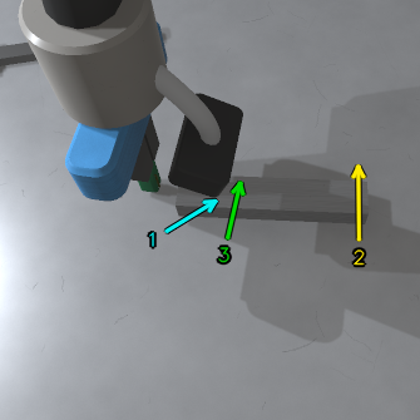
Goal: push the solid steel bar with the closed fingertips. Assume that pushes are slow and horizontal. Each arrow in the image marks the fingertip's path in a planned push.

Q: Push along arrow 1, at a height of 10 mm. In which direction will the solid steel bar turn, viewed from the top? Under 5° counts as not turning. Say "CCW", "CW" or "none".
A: CW

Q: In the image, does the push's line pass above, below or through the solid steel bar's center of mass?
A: Above it

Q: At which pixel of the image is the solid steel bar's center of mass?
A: (272, 198)

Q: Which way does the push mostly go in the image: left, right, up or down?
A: right

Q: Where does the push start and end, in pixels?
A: From (166, 231) to (215, 201)
